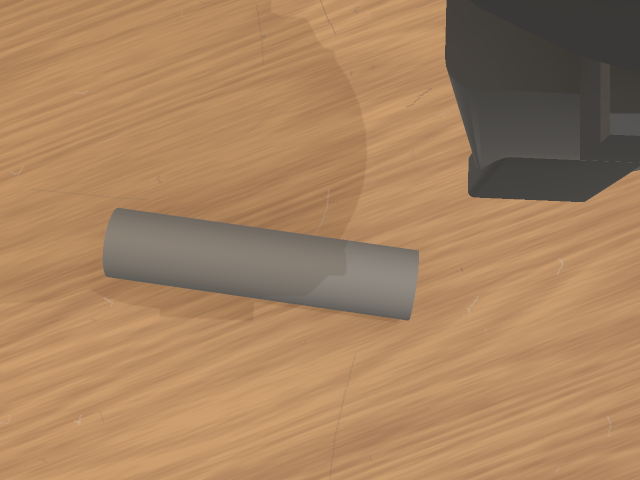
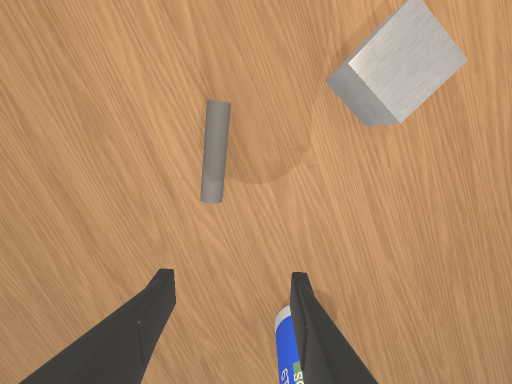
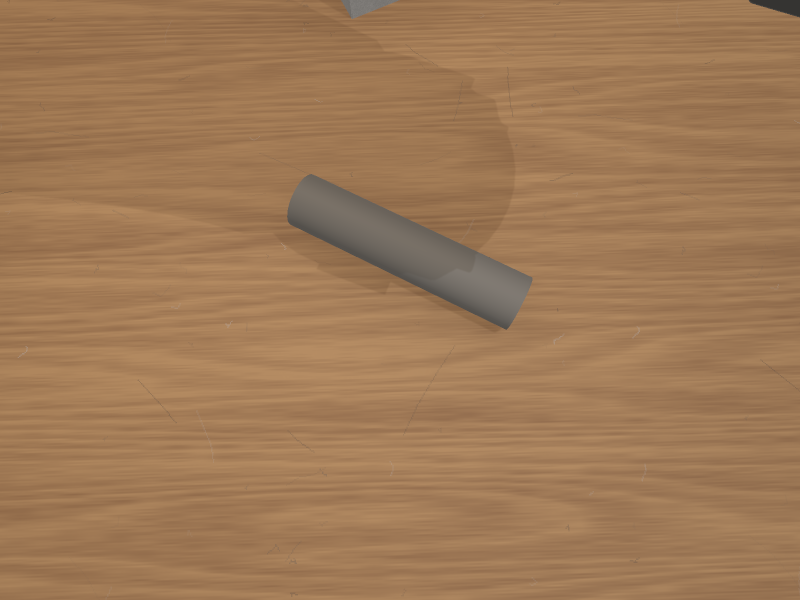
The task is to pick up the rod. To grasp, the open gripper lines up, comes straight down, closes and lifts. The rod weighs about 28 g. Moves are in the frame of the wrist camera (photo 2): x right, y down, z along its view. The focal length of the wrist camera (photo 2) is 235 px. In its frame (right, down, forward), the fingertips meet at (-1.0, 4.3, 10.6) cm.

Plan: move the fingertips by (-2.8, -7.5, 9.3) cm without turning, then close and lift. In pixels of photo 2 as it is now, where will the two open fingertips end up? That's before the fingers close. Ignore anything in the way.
(180, 153) and (241, 155)

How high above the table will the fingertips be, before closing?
2.9 cm

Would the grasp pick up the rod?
No
